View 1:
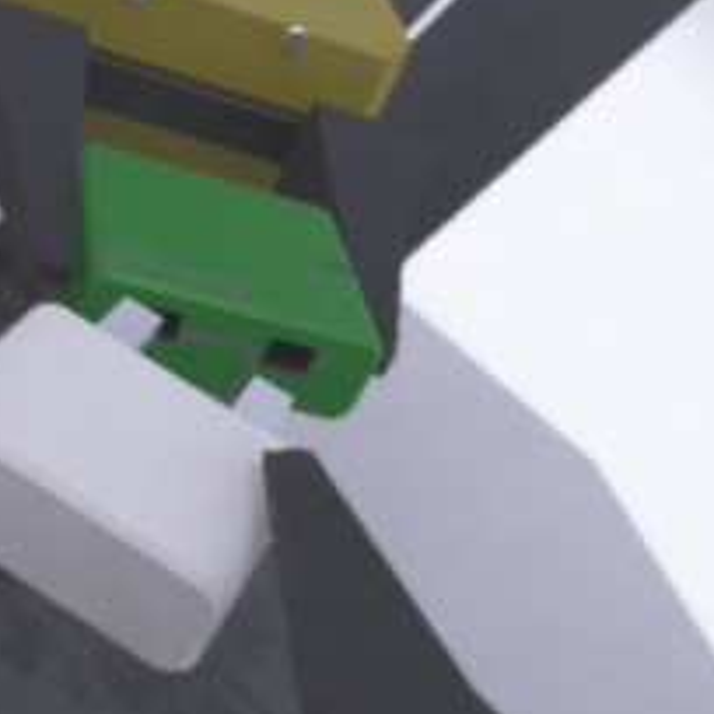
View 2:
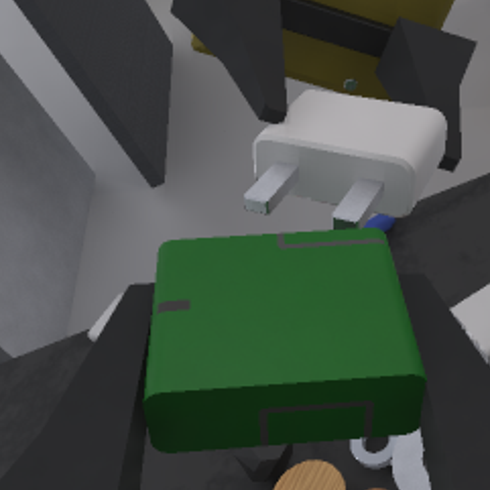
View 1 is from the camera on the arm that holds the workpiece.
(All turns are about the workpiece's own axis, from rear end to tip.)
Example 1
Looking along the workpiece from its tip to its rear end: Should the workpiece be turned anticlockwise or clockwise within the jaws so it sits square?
Clockwise
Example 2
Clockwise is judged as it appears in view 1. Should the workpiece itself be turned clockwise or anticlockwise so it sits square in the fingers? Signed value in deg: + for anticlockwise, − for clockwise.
23
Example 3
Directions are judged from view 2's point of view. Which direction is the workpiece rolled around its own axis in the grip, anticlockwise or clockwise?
Anticlockwise
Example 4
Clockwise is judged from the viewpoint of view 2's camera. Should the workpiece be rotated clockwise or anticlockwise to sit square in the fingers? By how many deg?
Clockwise, 23°
